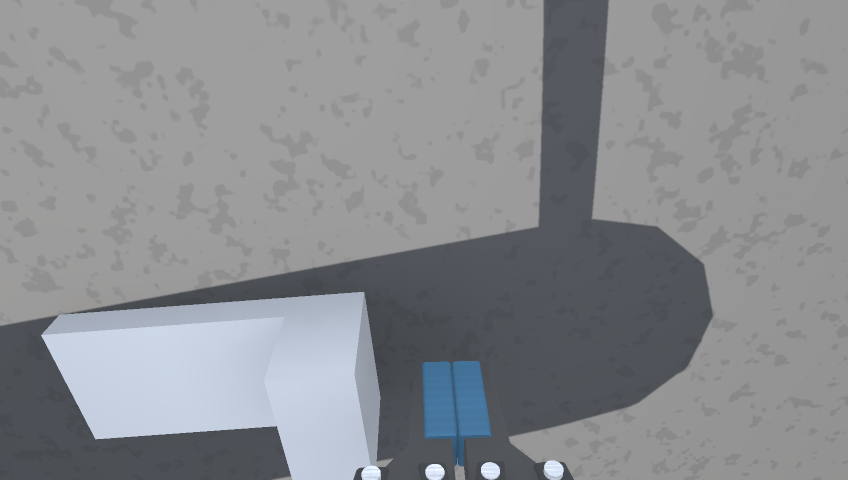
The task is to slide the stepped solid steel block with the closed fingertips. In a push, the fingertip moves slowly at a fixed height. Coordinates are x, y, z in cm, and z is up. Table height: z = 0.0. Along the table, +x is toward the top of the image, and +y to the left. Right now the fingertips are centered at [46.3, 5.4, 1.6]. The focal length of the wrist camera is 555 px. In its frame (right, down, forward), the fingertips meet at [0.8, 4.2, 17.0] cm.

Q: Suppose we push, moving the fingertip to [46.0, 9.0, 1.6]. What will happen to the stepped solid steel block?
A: It slides along with almost no turn.

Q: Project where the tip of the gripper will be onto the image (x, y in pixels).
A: [330, 386]

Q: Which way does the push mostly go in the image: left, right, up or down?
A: left

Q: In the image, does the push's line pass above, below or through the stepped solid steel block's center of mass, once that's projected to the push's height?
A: Through it

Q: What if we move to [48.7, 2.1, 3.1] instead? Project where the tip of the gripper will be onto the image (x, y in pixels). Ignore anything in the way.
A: [579, 343]
